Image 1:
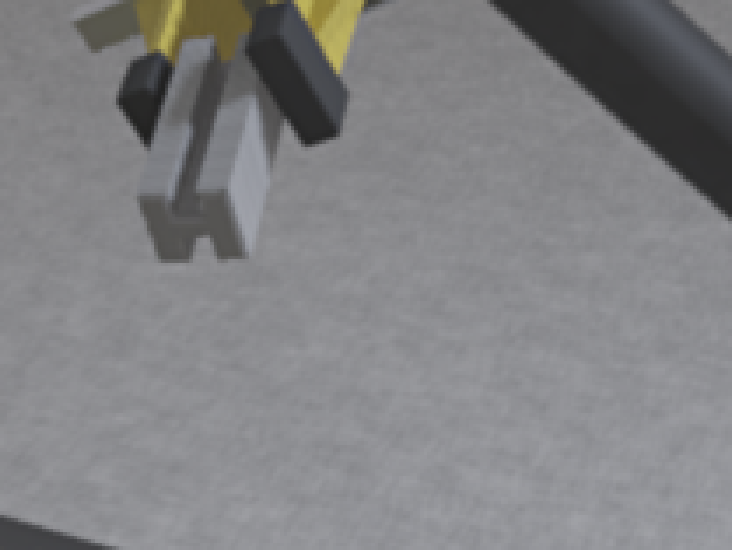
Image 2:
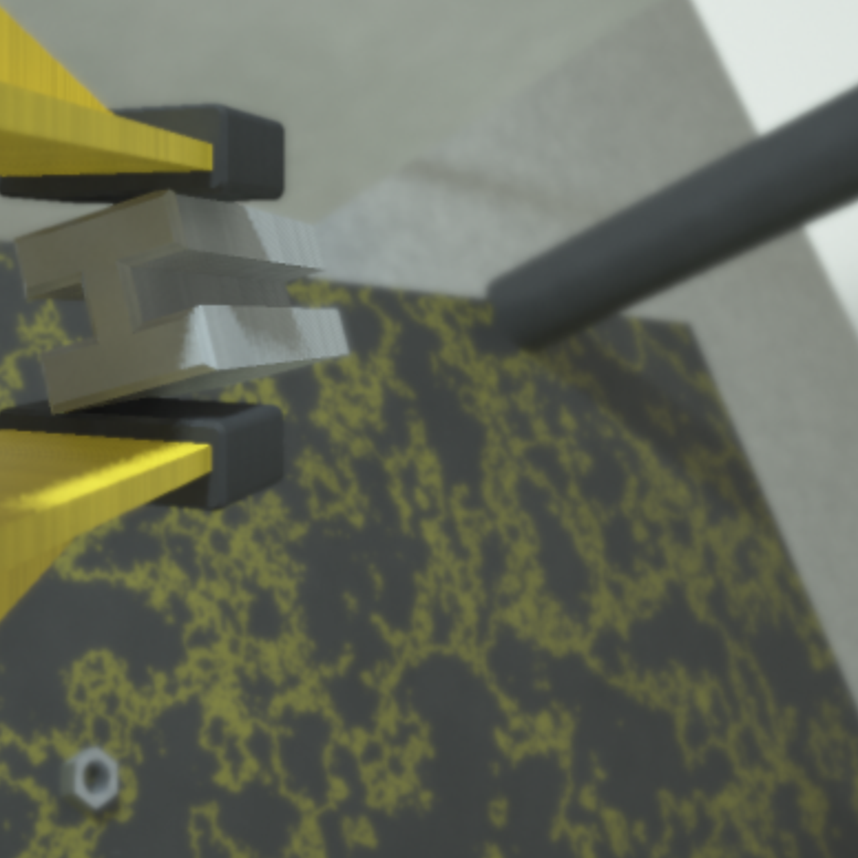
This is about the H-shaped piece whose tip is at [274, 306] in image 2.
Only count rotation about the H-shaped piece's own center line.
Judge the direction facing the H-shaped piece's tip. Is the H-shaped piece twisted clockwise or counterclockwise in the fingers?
Clockwise
